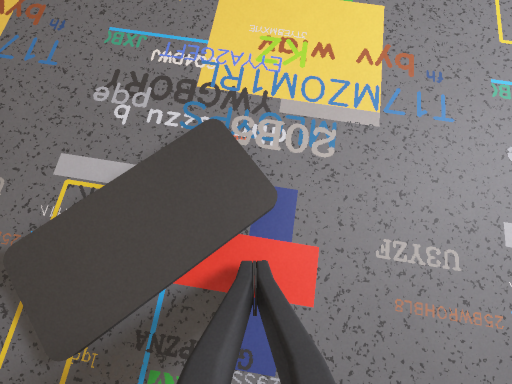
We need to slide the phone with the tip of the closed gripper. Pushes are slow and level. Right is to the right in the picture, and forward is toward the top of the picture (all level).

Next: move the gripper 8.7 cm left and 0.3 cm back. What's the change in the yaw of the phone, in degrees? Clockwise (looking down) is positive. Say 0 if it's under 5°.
20
